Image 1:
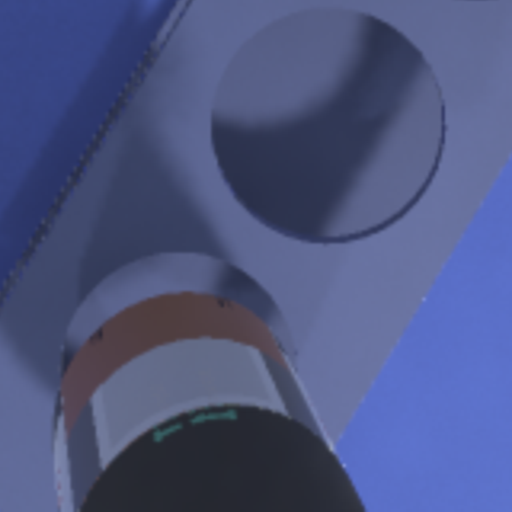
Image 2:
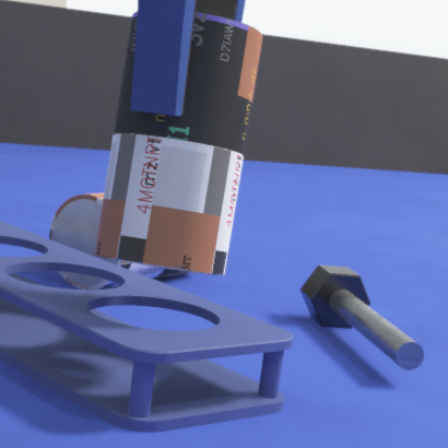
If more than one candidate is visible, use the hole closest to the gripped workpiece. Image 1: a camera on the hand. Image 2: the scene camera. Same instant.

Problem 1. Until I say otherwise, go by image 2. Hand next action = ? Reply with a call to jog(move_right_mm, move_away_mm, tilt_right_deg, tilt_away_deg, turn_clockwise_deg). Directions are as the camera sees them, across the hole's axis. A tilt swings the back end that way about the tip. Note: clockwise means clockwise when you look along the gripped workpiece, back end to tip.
jog(0.0, -0.1, -2, -10, 0)
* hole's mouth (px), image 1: (178, 371)
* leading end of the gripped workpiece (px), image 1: (177, 415)
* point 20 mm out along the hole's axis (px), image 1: (173, 449)
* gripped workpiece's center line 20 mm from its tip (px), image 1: (201, 502)
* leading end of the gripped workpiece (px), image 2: (159, 266)
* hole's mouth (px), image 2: (153, 312)
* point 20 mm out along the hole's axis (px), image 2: (162, 234)
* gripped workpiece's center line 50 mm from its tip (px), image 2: (190, 68)
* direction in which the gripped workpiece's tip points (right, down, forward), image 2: [-0.16, 0.99, 0.02]
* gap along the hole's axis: 12.0 mm
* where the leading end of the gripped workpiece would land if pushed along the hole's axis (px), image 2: (153, 312)
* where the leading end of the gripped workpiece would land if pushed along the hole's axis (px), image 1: (179, 370)

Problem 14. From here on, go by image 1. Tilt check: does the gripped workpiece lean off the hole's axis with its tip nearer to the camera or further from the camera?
further

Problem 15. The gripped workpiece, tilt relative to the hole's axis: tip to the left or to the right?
left

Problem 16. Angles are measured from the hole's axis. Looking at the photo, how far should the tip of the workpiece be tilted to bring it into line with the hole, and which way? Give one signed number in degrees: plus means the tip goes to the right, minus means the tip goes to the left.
10°
